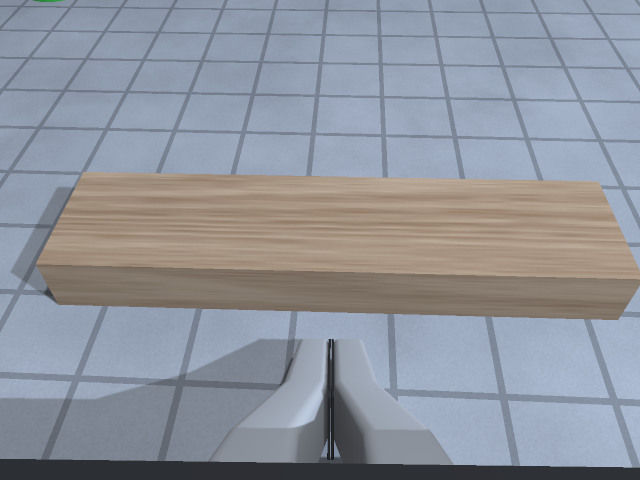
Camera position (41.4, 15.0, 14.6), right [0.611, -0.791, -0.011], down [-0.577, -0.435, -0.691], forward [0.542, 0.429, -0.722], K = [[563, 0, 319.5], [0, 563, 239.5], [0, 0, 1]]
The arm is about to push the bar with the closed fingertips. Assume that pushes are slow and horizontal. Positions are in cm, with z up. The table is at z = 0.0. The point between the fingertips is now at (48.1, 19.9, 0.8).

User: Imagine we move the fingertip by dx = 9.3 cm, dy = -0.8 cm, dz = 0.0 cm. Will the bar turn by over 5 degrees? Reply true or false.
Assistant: true

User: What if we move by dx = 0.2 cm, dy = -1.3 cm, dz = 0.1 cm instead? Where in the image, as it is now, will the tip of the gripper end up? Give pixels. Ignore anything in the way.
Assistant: (374, 383)

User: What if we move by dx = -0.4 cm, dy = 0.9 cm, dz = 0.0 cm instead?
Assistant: (297, 357)
